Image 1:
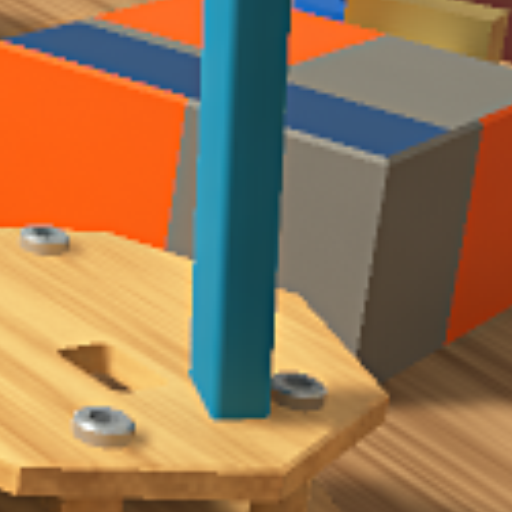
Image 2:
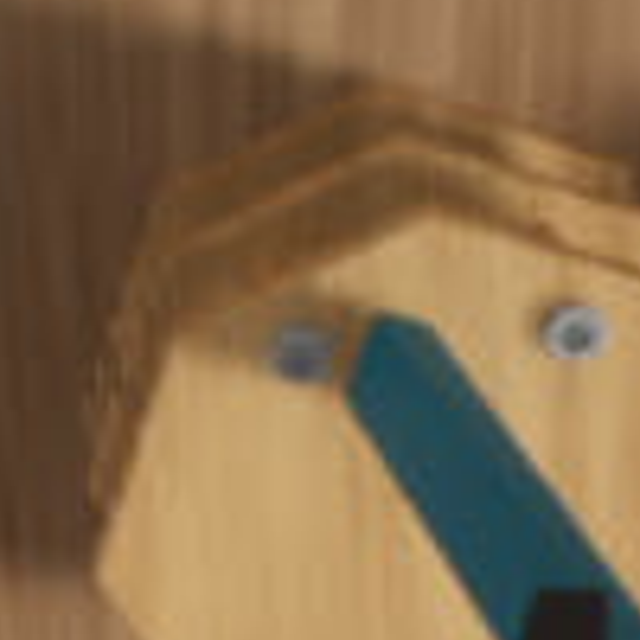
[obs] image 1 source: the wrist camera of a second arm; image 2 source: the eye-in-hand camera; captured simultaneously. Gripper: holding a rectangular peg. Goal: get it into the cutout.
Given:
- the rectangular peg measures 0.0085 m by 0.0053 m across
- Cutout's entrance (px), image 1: (112, 367)
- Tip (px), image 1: (229, 394)
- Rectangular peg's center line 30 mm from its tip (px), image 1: (243, 82)
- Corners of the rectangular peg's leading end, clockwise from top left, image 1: (187, 371), (244, 367), (272, 417), (212, 421)
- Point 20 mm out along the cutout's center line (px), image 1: (141, 159)
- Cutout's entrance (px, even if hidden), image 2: (458, 458)
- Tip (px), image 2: (387, 364)
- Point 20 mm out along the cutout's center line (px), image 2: (496, 585)
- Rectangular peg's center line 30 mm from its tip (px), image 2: (506, 538)
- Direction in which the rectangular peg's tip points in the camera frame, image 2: [-0.36, -0.53, 0.77]
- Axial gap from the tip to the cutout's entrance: 1 mm
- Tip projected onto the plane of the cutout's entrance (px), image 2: (386, 359)
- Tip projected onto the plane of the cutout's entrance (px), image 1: (227, 402)

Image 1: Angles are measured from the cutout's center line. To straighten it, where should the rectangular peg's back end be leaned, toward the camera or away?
It should be leaned away from the camera.

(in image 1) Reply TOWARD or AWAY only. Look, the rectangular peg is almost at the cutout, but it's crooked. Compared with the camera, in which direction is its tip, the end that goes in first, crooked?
AWAY

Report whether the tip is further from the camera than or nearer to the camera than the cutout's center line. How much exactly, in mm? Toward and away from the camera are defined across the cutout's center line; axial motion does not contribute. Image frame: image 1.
Nearer, 3 mm

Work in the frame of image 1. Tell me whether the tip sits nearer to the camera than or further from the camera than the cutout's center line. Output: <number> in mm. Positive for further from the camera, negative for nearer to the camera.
-3

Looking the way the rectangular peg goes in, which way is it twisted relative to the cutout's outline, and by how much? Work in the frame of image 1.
Clockwise, 24.5°

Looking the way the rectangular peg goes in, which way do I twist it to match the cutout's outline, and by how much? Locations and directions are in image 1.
Counterclockwise, 24.5°

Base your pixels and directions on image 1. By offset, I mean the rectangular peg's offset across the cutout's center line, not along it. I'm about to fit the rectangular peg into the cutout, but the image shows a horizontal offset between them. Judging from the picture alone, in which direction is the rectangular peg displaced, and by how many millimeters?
Right, 11 mm.

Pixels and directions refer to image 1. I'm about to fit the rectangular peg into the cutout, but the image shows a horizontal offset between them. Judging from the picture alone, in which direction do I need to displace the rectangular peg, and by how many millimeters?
Left, 11 mm.

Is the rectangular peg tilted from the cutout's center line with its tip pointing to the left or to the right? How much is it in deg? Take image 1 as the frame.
Right, 5.4°

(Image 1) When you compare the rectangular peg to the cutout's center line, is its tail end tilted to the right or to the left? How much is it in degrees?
Left, 5.4°
